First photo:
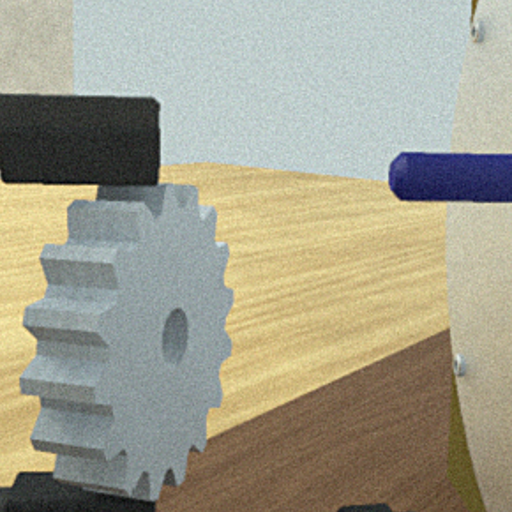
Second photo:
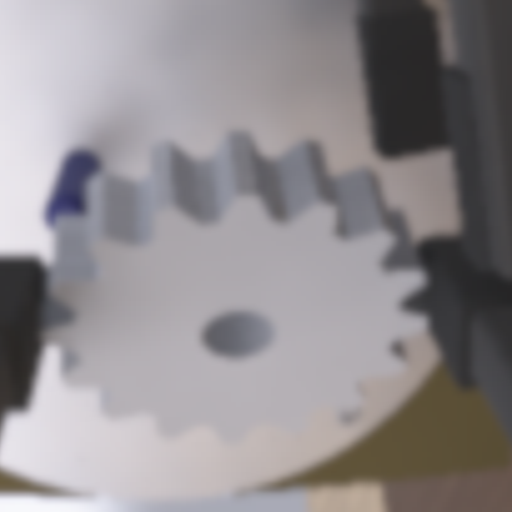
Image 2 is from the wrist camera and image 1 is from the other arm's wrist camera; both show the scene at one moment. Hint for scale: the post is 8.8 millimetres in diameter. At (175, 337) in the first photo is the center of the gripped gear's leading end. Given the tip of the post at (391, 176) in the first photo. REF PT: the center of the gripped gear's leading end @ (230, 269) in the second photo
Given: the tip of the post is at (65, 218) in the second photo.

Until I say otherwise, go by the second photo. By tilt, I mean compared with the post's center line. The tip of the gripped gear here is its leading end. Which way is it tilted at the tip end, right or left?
left
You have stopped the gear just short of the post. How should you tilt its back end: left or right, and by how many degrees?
Left, 5°
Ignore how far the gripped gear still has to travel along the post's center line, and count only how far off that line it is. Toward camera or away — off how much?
8 mm toward the camera.
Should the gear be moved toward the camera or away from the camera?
away from the camera
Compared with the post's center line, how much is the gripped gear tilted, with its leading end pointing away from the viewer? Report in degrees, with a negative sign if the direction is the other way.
-25
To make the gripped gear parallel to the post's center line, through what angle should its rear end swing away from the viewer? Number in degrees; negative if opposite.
-25
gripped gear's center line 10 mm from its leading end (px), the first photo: (124, 332)
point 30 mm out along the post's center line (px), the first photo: (221, 173)
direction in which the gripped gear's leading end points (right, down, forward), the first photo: [0.94, 0.04, -0.34]
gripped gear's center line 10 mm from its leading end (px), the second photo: (236, 320)
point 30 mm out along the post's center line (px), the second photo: (47, 280)
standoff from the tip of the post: 38 mm
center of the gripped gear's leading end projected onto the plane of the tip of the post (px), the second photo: (221, 193)
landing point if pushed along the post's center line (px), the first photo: (390, 337)
